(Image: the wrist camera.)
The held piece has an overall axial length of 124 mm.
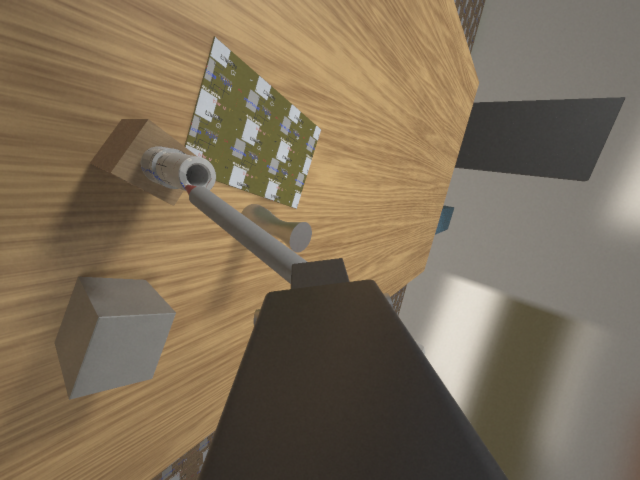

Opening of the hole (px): [198, 176]
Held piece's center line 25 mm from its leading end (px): [213, 206]
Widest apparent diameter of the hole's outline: 23 px
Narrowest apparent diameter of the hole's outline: 22 px
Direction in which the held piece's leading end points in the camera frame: [-0.75, -0.49, 0.43]
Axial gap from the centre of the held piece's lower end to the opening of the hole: 7 mm

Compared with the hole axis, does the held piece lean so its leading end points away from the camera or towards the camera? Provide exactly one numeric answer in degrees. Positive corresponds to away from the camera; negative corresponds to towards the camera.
-8

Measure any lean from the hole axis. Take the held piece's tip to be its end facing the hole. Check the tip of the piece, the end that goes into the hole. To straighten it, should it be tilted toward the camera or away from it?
Away from it

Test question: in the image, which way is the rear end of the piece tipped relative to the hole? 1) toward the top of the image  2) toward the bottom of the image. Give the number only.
2

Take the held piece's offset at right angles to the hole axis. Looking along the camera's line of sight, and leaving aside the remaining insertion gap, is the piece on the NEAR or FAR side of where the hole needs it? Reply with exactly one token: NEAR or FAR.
NEAR

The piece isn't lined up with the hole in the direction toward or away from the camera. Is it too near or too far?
Too near
